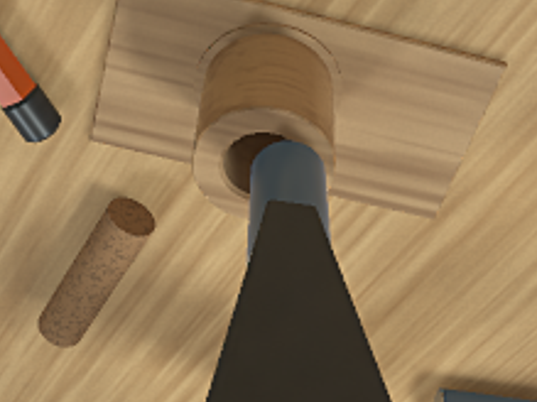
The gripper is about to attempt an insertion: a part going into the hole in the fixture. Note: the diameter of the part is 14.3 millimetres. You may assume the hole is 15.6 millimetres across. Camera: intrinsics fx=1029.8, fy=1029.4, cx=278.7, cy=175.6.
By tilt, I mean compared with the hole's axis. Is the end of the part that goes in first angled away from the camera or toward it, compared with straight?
away
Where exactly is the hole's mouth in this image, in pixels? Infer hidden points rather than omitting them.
(263, 167)
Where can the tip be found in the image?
(288, 173)
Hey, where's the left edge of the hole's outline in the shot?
(223, 165)
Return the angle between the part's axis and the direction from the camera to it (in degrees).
29
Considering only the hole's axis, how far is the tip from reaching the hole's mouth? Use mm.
2.3 mm
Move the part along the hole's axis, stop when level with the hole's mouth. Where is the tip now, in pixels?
(288, 165)
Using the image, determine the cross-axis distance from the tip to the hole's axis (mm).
4.9
